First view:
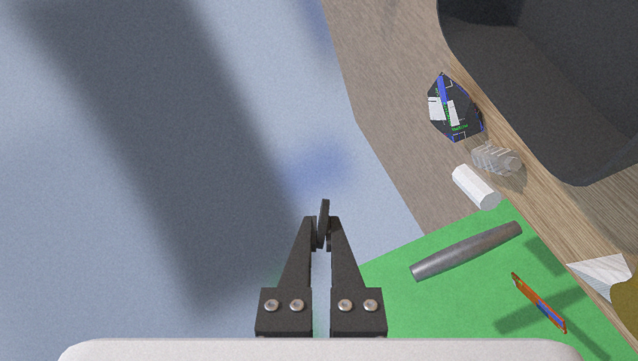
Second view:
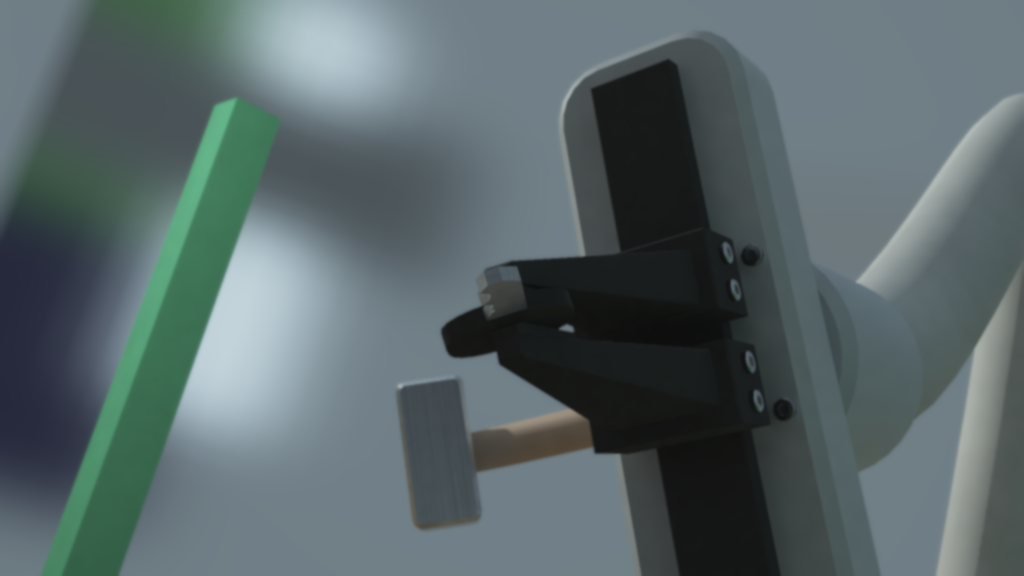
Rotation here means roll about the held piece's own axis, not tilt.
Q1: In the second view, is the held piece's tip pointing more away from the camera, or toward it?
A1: toward

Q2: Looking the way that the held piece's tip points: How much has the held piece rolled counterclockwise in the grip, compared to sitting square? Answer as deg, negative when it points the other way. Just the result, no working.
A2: -9
